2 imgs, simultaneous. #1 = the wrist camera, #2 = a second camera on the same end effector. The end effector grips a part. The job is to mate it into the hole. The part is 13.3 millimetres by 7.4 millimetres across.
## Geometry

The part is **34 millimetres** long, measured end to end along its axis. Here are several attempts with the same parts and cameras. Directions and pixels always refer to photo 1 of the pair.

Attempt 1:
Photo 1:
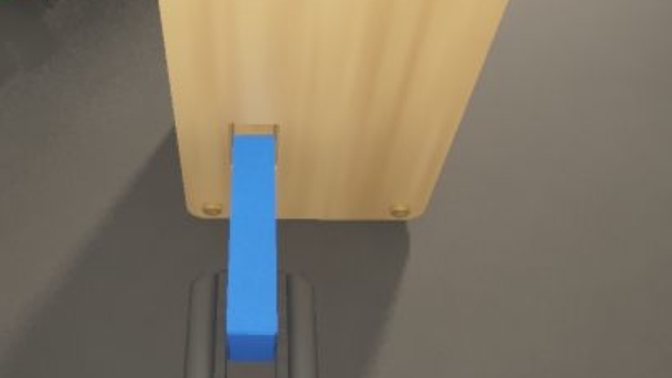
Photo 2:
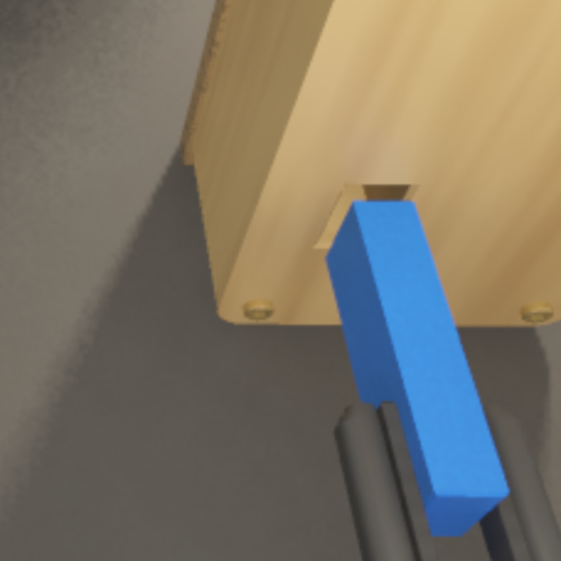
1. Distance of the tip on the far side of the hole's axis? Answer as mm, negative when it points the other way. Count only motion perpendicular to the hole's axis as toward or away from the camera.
0.1
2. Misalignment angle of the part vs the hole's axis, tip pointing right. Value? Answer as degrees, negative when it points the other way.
0
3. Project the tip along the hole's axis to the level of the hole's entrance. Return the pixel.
[253, 147]
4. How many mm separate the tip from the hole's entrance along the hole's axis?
1.4 mm

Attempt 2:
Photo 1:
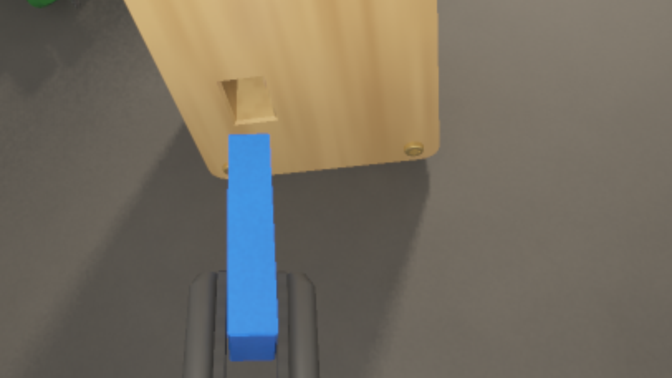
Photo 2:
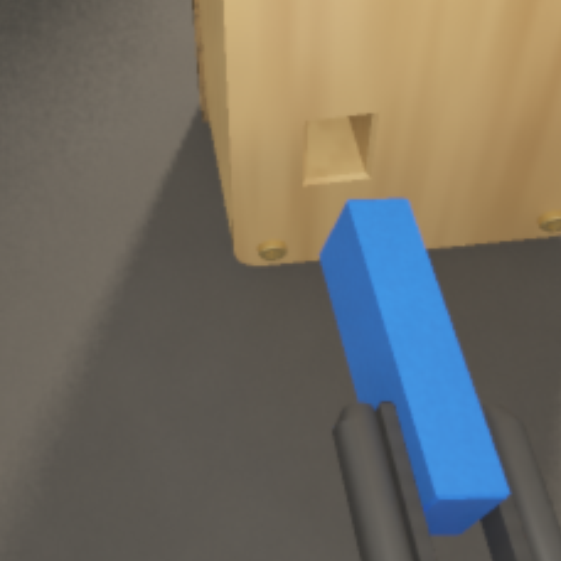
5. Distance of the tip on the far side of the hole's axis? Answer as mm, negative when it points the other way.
0.2
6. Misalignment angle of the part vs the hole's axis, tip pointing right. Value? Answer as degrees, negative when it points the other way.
-1
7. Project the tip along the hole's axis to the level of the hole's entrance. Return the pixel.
[249, 102]
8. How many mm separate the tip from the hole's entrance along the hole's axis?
11.3 mm

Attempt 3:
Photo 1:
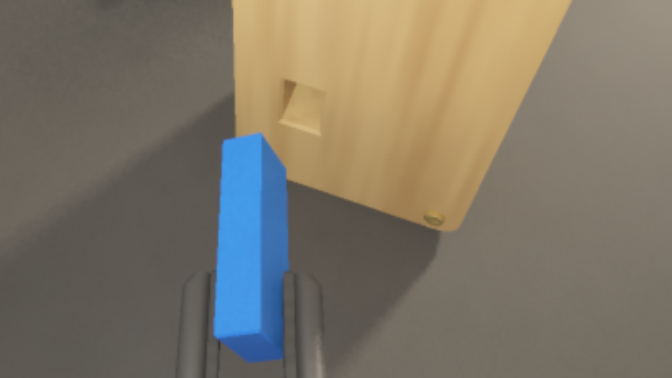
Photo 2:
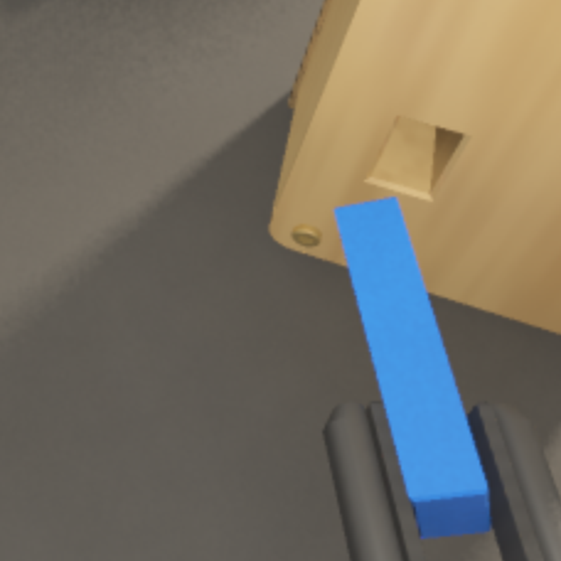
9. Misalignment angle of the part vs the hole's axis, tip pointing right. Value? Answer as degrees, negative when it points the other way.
-20
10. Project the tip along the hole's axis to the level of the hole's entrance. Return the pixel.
[279, 99]
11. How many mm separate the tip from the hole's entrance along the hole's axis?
13.3 mm

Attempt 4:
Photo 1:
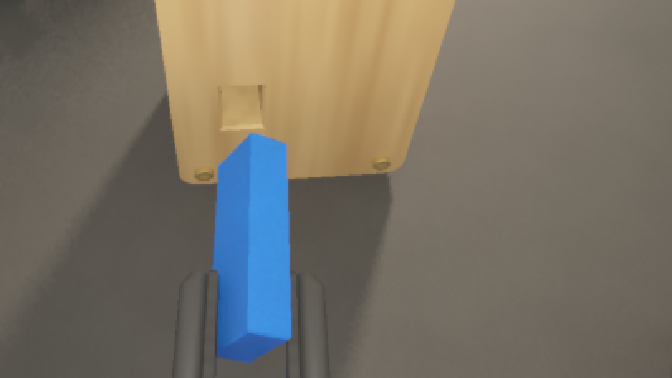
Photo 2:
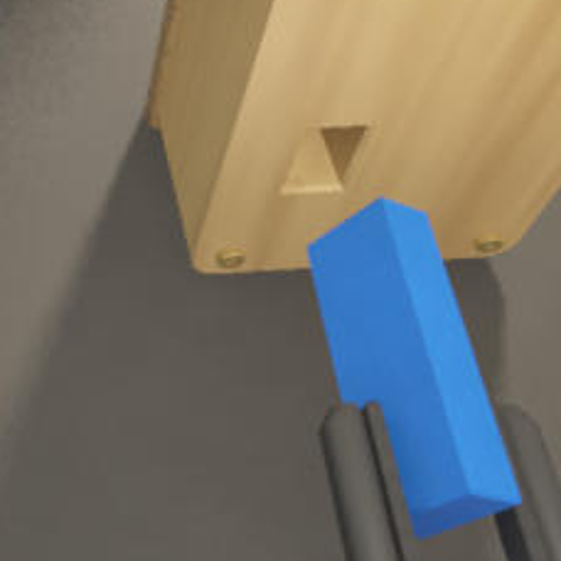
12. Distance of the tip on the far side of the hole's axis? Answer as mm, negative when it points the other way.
-1.2
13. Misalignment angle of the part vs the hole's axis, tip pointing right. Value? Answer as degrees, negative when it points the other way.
5
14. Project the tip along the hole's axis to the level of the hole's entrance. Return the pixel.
[247, 104]
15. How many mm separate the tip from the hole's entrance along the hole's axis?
11.2 mm

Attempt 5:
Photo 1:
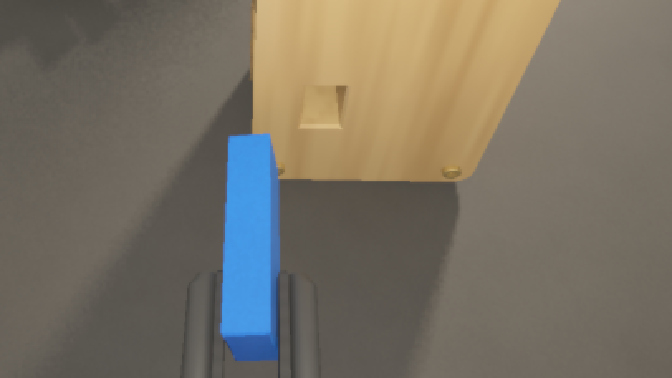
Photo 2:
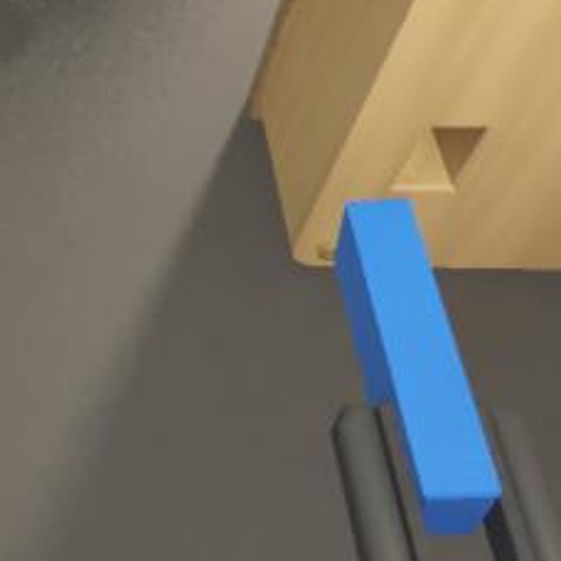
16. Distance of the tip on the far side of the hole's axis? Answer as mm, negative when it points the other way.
-3.7
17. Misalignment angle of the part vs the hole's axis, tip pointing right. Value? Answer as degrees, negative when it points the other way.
0
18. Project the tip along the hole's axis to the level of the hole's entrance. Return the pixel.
[255, 98]
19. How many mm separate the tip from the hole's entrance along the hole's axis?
12.3 mm

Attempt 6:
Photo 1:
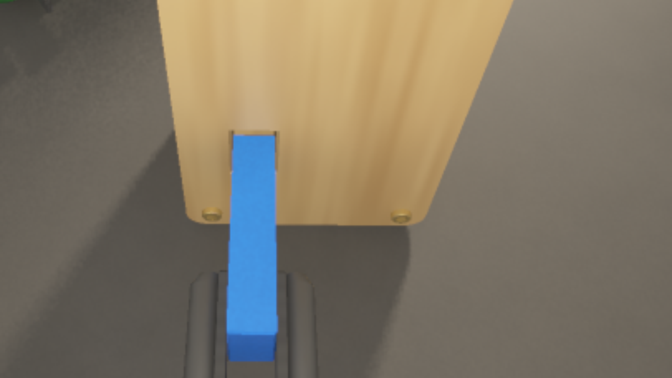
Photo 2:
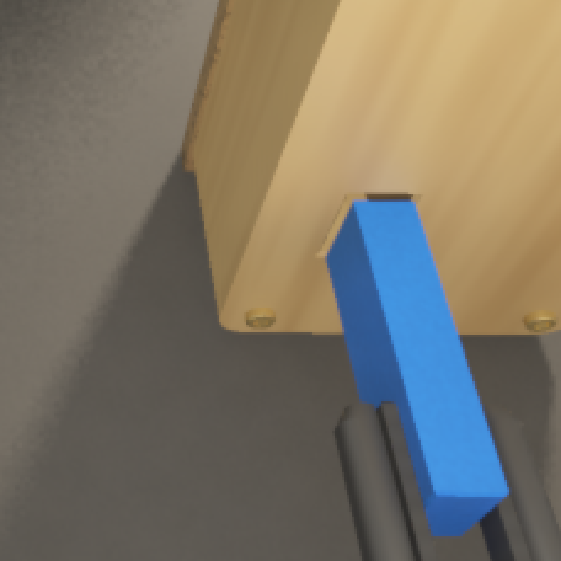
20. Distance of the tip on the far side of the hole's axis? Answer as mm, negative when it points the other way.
0.0
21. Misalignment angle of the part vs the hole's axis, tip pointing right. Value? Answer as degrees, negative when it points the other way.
0
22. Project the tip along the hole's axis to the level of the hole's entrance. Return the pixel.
[253, 152]
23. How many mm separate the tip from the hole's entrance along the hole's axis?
0.1 mm
